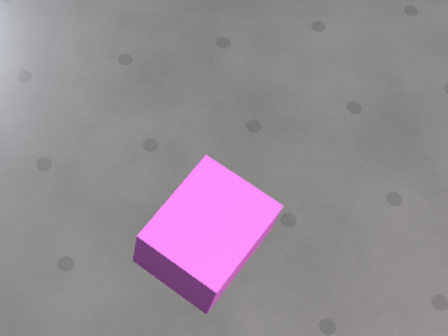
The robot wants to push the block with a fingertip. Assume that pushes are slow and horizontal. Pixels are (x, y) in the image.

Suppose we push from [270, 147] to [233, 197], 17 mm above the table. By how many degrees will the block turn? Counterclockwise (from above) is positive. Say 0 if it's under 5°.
0
